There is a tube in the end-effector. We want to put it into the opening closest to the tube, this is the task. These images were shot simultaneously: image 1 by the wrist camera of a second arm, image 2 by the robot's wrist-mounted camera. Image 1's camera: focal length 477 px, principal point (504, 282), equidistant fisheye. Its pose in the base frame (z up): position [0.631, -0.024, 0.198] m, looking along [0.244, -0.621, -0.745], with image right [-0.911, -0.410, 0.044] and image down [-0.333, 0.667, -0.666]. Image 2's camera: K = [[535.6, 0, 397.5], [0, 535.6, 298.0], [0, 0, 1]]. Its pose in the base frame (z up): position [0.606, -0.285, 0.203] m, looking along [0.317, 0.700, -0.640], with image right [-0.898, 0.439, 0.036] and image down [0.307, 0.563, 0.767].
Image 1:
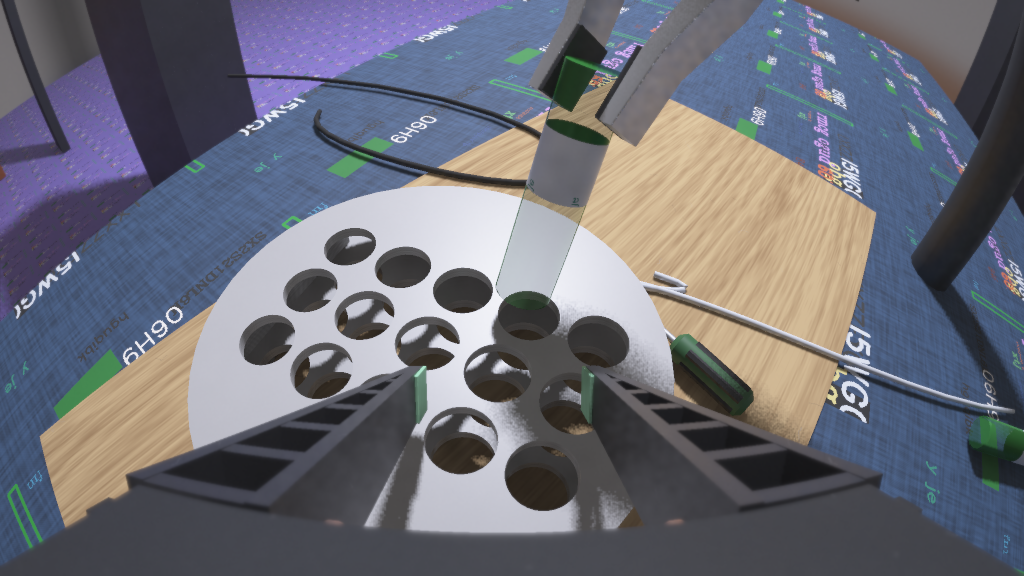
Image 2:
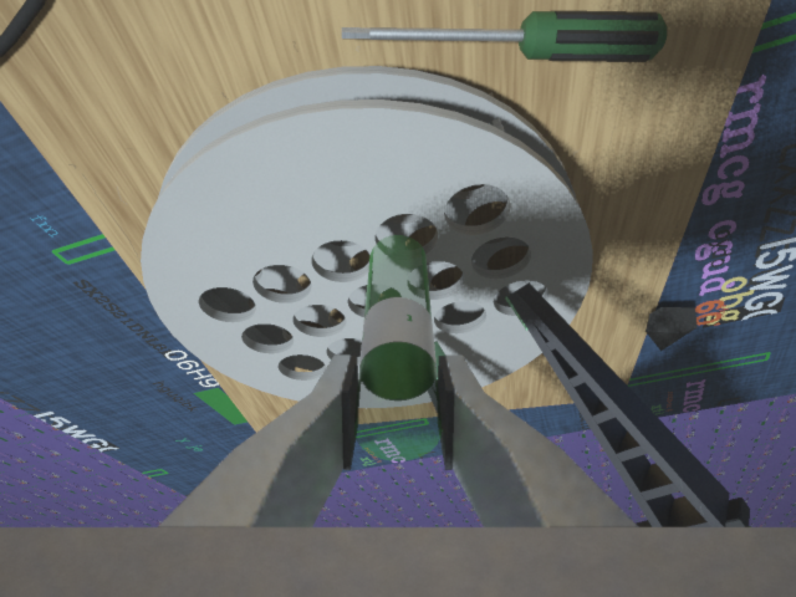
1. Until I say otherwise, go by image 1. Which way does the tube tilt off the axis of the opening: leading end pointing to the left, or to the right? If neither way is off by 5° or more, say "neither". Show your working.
Leading end at (522, 293)
50 mm back along its center line: (560, 182)
If it were straight, that would be at (533, 194)
The difference has a component of 26.5 px to the right
At about 2.95 px/mm, that's 26.5 / 2.95 = 9.0 mm
Its tail end leans asin(9.0 / 50) = 10° that way, so its leading end points to the left
Final answer: Left
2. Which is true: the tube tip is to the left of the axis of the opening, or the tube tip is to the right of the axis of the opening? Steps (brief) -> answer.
Leading end at (522, 293), opening at (529, 314)
Gap along the axis ≈ 10.9 mm
Pushed straight in, it lands at (520, 310)
Its miss has a component of 9.2 px to the left
Scale that way ≈ 2.39 px/mm
Offset = 9.2 / 2.39 = 3.8 mm
Final answer: Left
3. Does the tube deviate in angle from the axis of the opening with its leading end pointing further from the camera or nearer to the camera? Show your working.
If it were straight, the tube would be seen about 41° from end-on
It's seen about 55° from end-on
Its tail end leans 55 - 41 = 14° further from the camera, so its leading end points nearer to the camera
Final answer: Nearer
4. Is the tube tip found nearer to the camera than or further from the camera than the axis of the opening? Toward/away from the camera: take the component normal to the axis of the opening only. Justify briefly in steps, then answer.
Image 1: leading end at (522, 293), opening at (529, 314)
Image 2: leading end at (397, 259), opening at (406, 237)
Let g be the gap along the axis, d the offset away from image 1's camera, and s the offset to the right in image 1
s ≈ -3.8 mm
In image 1 it looks 8.0 mm out along the axis: 0.62 g + 0.78 d + 0.01 s = 8.0
In image 2 it looks 8.4 mm out along the axis: 0.69 g - 0.56 d - 0.46 s = 8.4
Solving: g = 10.9 mm, d = 1.6 mm
Final answer: Further
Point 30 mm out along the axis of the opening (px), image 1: (535, 264)
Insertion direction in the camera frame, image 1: [-0.04, 0.67, 0.74]
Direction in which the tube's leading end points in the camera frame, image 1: [-0.25, 0.79, 0.56]
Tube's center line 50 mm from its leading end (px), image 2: (397, 333)
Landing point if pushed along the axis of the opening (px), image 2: (397, 240)
